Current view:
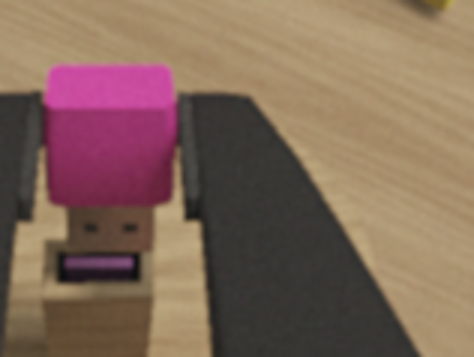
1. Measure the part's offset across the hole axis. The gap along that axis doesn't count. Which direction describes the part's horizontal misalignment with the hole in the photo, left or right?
Right
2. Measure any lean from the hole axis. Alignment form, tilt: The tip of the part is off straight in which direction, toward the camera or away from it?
The tip is off straight by 14° toward the camera.
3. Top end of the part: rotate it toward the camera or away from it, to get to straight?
Toward
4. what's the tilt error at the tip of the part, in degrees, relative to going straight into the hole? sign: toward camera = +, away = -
+14°
